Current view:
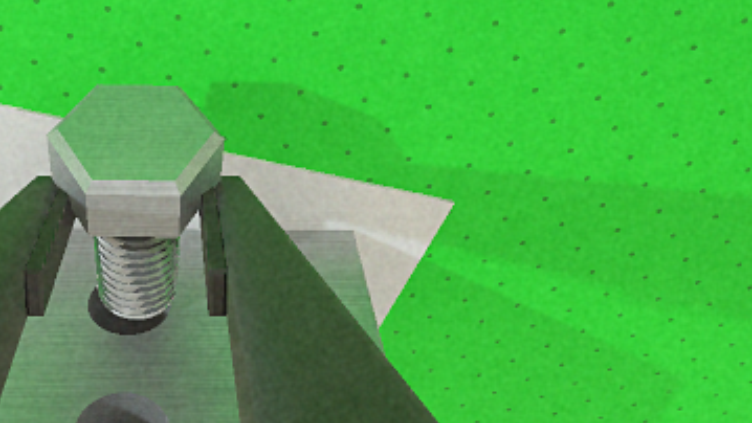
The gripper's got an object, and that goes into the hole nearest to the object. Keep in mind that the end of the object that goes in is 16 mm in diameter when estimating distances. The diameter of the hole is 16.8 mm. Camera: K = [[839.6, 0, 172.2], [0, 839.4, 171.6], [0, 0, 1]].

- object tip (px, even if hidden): x=137, y=287
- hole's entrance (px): x=129, y=303
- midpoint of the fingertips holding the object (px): x=138, y=190
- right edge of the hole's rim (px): x=170, y=301
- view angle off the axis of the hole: 44°
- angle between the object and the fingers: 60°
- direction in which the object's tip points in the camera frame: [-0.02, 0.68, 0.73]
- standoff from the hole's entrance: 4 mm
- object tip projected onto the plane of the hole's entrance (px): x=137, y=303
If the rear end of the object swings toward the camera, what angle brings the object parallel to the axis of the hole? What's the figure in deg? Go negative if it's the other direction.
-10
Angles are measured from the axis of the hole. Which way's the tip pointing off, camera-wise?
Away from the camera.
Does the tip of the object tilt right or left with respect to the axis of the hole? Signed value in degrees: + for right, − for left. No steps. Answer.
0
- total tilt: 10°
